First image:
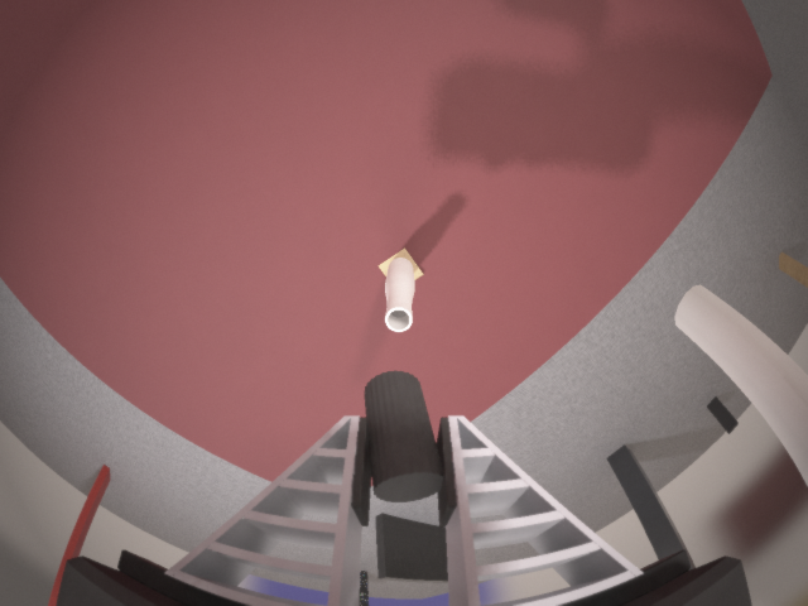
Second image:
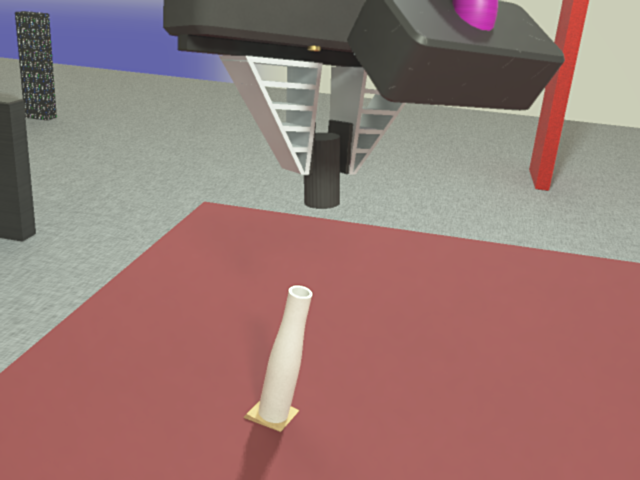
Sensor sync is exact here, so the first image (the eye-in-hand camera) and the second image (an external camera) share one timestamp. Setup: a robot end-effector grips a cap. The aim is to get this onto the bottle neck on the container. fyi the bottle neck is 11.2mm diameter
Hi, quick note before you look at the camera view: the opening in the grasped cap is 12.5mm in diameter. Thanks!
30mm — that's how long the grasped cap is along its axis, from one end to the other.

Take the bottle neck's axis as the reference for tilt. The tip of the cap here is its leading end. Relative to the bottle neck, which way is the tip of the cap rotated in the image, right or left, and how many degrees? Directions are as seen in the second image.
Right, 13 degrees

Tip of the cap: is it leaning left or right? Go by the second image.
Right.

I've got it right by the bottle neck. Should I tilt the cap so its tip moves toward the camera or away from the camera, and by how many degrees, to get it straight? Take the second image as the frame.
Tip away from the camera, 4°

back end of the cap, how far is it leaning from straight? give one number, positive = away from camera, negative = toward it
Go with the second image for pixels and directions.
+4°

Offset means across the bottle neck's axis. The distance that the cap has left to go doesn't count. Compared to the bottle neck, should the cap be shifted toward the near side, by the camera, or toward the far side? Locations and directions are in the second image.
Toward the near side, 1.0 mm.

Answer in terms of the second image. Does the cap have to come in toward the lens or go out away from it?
in
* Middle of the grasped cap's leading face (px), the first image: (392, 390)
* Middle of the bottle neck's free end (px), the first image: (398, 320)
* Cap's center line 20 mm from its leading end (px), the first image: (403, 450)
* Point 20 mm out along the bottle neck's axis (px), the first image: (397, 343)
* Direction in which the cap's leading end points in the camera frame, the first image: [-0.15, -0.53, 0.84]
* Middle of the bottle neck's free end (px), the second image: (300, 291)
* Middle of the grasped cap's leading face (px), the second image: (322, 203)
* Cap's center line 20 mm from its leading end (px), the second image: (321, 160)
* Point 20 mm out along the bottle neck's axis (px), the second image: (308, 255)
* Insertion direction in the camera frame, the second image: [-0.20, 0.88, 0.43]
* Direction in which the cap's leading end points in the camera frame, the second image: [0.01, 0.93, 0.36]
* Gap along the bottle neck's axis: 46.6 mm
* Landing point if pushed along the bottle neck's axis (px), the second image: (302, 291)
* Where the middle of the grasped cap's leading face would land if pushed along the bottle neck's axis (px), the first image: (396, 320)

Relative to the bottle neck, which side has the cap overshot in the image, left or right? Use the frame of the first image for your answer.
Left

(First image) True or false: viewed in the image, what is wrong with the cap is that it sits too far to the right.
False
